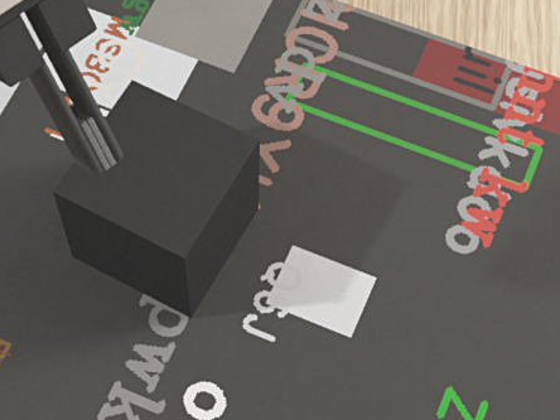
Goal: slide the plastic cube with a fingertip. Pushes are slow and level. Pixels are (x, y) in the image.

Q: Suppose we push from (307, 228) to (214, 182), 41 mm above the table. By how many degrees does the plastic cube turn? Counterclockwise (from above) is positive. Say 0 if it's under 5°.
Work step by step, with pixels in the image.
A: In the image, it goes mostly left.
The center of mass is at (162, 200). Projected to the push's height, it's at (160, 191).
The push's line passes above the center of mass.
Pushing left, above the center of mass, turns it counterclockwise.
Answer: 32
